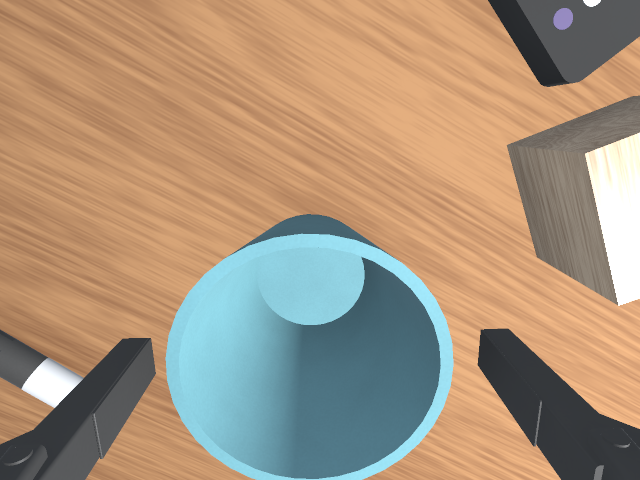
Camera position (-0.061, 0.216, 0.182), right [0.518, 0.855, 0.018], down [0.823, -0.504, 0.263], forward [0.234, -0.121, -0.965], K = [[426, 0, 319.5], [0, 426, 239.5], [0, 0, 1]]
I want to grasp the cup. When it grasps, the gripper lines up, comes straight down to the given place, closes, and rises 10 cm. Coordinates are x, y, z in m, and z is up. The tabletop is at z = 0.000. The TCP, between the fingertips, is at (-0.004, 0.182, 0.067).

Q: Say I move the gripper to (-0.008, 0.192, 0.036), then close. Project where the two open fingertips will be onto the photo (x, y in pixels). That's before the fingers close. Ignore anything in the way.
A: (198, 289) and (464, 283)

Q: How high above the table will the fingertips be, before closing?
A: 0.036 m

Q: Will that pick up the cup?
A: Yes.
